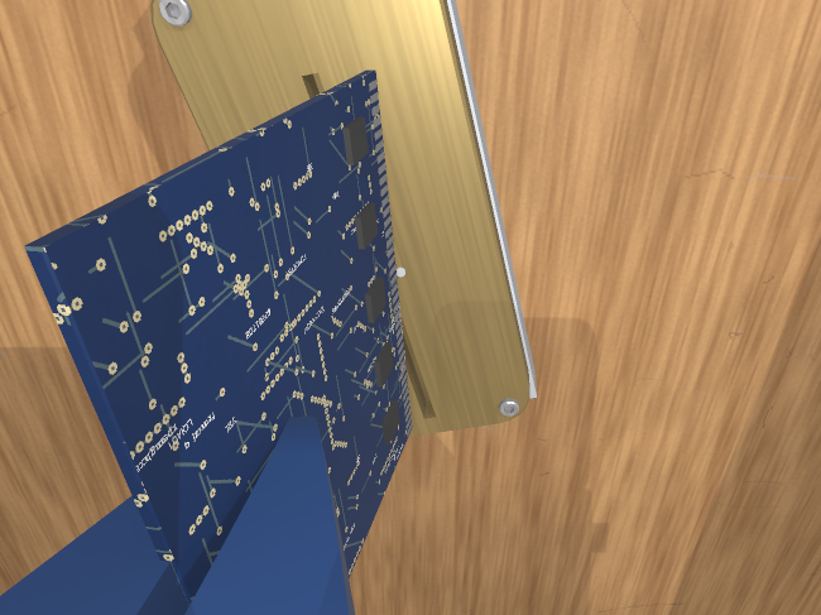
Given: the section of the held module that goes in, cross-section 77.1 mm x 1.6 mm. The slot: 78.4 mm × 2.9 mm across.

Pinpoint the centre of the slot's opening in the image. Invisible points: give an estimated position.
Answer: (380, 275)
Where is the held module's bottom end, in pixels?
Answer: (393, 276)
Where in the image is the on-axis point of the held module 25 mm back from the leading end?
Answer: (345, 348)
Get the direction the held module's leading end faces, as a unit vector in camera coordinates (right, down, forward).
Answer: [0.16, -0.50, 0.85]
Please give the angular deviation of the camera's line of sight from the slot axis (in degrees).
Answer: 32
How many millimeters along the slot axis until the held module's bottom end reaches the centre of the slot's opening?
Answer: 1.9 mm
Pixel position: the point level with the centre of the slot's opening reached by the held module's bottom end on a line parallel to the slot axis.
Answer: (394, 272)
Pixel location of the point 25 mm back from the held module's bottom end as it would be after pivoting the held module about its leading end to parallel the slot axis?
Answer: (372, 354)
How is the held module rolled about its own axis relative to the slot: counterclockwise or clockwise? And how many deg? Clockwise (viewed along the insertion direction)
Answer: 11° clockwise
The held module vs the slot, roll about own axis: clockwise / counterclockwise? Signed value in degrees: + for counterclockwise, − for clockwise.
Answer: -11
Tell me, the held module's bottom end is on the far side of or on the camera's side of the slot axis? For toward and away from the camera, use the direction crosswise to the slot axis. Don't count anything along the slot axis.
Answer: Camera's side
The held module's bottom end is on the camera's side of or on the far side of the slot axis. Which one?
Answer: Camera's side
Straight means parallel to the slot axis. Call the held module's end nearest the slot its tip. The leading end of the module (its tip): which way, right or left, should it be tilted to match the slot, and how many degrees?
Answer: Left, 10°
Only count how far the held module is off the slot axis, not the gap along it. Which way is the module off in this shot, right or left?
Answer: It's off to the right.
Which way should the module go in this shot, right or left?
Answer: It should go left.
